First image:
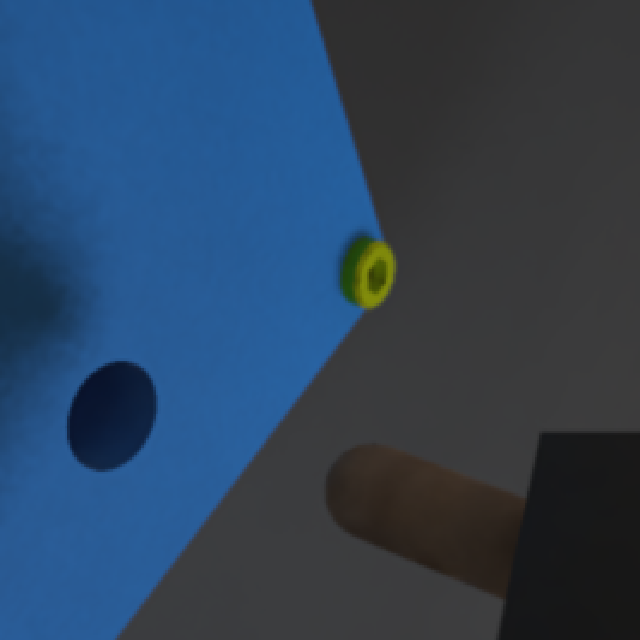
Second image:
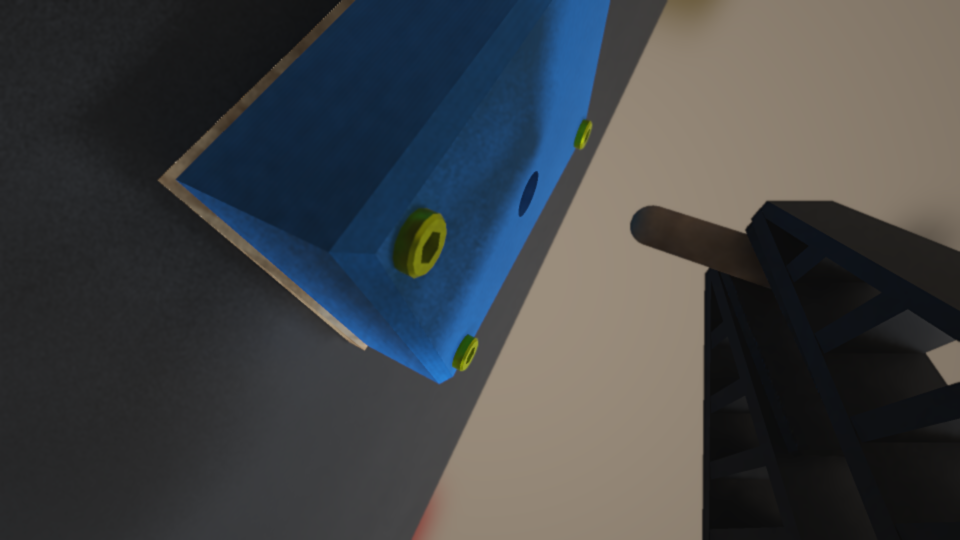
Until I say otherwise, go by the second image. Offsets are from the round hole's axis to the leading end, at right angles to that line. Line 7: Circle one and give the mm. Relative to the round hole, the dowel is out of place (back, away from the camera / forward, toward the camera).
Back, away from the camera, 1.8 mm

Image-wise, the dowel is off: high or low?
High

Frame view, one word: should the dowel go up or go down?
down

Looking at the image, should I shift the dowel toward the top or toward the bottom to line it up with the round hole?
Shift it toward the bottom of the image.
